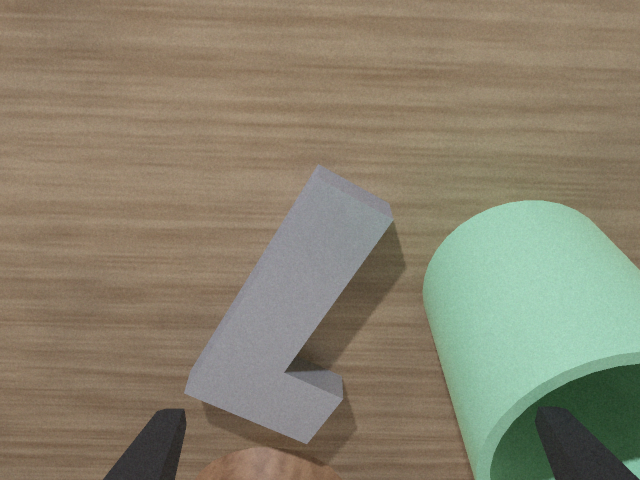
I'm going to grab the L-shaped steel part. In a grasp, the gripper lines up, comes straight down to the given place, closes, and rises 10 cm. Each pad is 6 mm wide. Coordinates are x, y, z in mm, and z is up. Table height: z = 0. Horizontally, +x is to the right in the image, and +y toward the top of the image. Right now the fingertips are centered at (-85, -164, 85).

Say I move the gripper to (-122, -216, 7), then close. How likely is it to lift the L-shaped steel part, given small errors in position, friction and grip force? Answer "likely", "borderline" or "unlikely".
borderline

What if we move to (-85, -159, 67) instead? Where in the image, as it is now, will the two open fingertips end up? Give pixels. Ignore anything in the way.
(198, 347) and (515, 345)

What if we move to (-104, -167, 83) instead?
(106, 417) and (449, 415)
